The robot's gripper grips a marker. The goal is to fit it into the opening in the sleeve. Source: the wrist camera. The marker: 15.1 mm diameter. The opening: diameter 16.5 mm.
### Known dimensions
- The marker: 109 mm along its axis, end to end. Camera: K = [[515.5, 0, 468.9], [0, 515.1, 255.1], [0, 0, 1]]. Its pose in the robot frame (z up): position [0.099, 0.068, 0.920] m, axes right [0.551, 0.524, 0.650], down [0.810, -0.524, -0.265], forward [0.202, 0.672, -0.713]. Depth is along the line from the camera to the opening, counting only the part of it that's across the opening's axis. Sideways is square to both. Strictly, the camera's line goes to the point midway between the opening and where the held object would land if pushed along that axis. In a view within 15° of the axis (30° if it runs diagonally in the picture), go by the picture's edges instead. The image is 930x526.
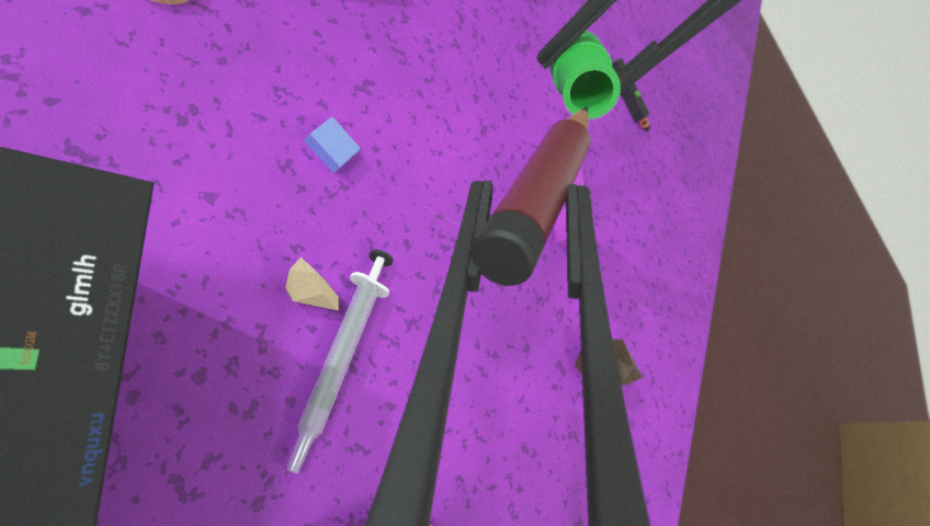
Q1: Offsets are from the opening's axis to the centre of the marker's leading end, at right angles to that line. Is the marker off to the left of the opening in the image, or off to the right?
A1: It's off to the left.
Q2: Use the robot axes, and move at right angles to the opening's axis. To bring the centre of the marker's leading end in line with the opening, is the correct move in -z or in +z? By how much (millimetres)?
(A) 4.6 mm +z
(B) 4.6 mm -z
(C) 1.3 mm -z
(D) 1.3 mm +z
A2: A
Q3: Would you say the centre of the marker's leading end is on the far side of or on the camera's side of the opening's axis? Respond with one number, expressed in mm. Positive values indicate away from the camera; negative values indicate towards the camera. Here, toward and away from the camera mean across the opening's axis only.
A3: 4.0
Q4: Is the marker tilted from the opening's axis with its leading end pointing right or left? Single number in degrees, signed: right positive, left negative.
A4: 15
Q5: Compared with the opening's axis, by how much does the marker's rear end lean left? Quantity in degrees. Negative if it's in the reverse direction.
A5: 15
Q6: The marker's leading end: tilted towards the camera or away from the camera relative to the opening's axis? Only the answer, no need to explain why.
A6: away
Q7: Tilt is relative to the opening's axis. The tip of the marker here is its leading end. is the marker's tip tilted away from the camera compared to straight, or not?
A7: yes
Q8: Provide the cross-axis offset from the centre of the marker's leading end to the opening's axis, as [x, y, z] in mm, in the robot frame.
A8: [-3.4, 0.9, 4.6]
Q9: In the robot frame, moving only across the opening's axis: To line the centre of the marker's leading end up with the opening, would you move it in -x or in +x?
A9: -x
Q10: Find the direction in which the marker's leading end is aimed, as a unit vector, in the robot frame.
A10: [-0.08, 0.98, -0.18]
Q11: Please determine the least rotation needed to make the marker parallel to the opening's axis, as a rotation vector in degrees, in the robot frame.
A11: [-14, 1, 13]
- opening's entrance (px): (591, 92)
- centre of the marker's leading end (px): (586, 108)
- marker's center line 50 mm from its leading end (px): (558, 158)
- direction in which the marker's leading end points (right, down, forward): [0.35, -0.54, 0.77]
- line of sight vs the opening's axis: 22°
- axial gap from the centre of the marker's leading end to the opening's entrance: 2.5 mm
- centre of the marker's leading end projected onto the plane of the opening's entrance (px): (585, 106)
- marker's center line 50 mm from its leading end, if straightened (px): (611, 167)
